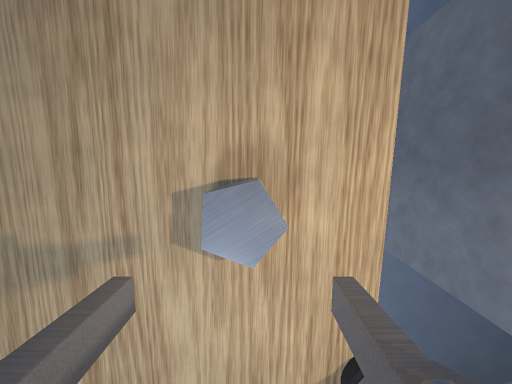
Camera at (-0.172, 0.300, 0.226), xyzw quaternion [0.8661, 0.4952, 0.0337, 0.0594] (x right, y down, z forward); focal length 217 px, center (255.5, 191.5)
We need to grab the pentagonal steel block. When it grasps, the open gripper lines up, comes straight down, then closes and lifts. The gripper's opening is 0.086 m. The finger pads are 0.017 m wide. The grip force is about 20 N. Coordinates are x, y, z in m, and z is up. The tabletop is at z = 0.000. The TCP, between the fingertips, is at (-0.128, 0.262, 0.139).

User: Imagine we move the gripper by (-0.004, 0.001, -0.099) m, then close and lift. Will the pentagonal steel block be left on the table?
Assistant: Yes.
